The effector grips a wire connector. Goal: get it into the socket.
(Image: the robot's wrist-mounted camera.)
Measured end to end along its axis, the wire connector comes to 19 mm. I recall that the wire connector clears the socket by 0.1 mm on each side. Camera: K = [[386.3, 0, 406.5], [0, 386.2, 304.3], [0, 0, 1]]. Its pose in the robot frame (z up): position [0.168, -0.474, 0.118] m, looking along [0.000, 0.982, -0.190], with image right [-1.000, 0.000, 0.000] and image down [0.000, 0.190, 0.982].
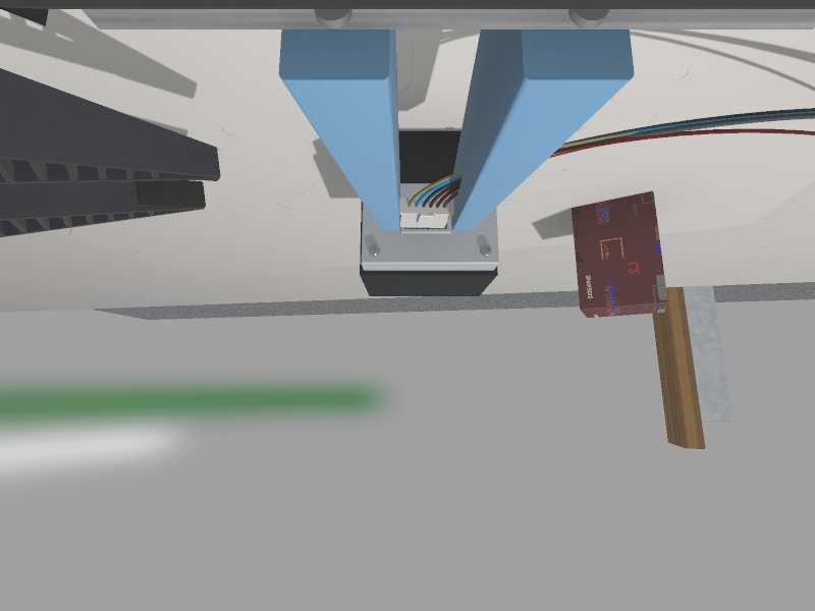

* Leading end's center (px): (421, 221)
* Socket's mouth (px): (425, 223)
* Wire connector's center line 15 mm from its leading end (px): (425, 209)
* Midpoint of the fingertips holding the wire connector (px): (425, 208)
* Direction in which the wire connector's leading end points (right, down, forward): [-0.06, 0.09, 0.99]
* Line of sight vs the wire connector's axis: 18°
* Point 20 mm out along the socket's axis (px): (428, 201)
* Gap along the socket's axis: 7.2 mm
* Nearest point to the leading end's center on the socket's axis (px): (426, 216)
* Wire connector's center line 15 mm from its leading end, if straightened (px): (423, 205)
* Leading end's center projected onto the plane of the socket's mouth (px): (421, 228)
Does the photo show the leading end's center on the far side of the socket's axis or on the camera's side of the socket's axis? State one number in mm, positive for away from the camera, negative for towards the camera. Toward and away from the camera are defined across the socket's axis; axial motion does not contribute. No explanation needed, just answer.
-2.7
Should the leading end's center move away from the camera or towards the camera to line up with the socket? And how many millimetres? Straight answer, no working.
Away, 2.7 mm
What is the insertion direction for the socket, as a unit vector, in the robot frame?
[0.00, 1.00, 0.00]
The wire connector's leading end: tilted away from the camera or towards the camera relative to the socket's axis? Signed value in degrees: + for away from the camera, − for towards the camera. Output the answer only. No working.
5
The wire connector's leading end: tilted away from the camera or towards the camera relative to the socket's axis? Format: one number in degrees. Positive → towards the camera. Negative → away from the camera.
-5
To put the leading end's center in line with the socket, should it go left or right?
Right
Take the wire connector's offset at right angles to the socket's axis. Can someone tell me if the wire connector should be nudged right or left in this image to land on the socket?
It should be nudged right.
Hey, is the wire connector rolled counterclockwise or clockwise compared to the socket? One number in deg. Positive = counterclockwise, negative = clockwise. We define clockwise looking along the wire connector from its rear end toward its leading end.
0
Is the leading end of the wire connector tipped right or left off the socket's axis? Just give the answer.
Left
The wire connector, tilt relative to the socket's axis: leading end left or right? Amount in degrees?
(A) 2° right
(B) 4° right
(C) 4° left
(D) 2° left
C
